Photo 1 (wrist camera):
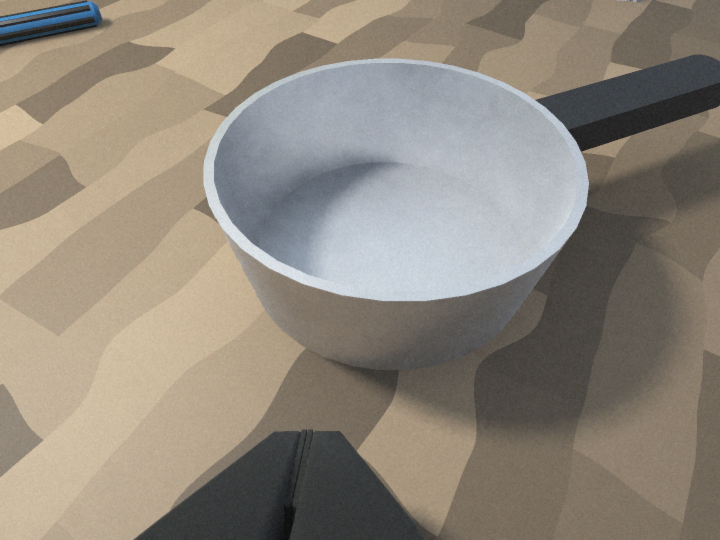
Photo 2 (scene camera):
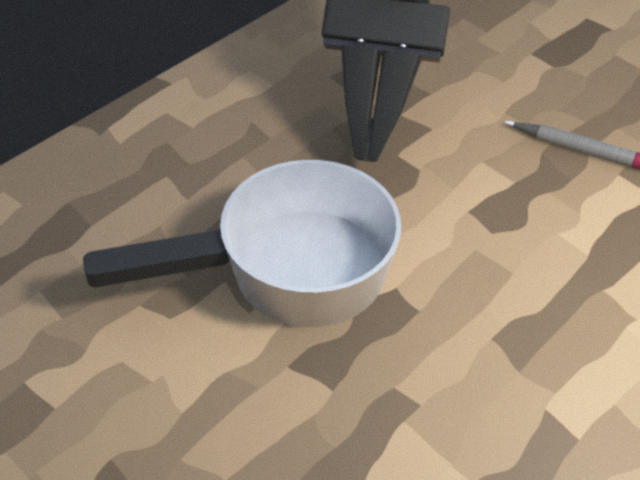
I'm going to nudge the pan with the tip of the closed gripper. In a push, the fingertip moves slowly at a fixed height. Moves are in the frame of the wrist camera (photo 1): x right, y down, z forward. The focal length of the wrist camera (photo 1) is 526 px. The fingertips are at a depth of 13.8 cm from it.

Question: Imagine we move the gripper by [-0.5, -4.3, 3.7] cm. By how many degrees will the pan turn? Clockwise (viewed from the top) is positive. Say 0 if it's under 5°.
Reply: 8
